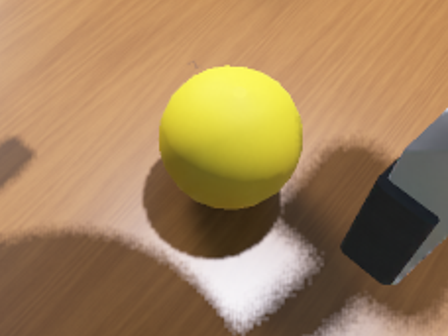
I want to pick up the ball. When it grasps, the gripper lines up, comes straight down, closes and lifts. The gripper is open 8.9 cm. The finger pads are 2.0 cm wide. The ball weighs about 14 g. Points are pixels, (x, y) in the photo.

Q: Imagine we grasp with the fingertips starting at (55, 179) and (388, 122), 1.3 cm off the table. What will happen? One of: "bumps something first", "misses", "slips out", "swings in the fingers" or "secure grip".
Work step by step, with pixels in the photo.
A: Way in: clear.
The fingers overlap it by 2.2 cm from their tips.
Width at the pads: 3.5 cm
Once gripped, the pads press on it head-on.
Weight: about 14 g
Center of mass: (229, 137), 0.1 cm horizontally from the middle of where it's gripped
The pads can hold that.
Answer: secure grip
